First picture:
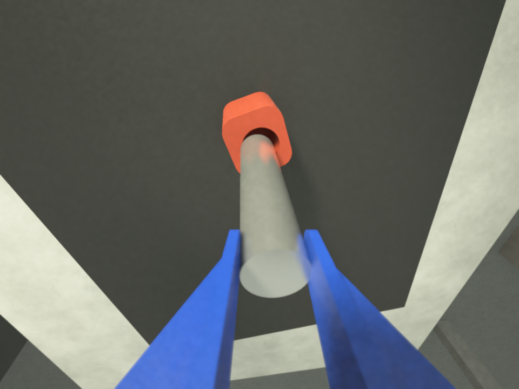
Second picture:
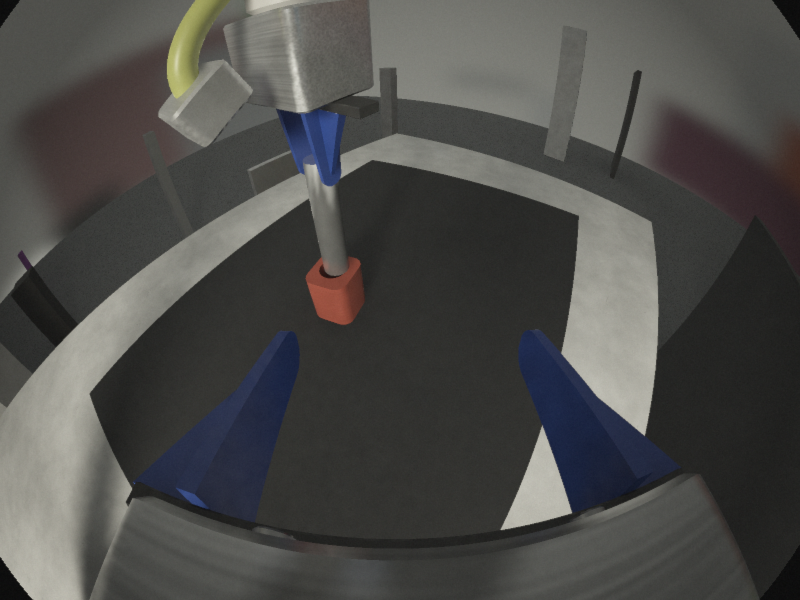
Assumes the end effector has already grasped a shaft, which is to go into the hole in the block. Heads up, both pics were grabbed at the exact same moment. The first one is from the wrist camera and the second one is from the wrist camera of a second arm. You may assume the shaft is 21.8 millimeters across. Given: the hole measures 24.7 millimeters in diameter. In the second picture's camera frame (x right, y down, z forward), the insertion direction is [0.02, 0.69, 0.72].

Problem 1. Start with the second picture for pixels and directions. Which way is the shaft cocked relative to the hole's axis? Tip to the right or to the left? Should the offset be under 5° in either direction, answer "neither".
neither

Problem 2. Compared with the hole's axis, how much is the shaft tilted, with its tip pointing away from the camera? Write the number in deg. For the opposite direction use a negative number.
3

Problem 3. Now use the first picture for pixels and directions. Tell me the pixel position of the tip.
(257, 150)

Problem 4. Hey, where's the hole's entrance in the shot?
(261, 146)

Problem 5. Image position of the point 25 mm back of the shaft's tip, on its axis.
(259, 167)

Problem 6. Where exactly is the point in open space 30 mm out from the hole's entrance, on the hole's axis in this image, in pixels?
(267, 166)

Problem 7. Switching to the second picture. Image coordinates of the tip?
(336, 266)

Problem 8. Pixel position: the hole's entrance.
(333, 268)

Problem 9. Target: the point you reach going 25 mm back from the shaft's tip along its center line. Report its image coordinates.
(332, 244)

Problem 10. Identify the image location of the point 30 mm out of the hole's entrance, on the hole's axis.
(327, 240)

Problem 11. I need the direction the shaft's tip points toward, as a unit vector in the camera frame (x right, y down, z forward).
[0.00, 0.66, 0.75]

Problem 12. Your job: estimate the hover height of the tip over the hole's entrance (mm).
2

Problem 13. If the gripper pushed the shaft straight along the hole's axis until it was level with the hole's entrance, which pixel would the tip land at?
(337, 268)

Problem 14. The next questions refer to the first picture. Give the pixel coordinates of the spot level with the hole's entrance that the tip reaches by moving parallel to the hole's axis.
(256, 149)
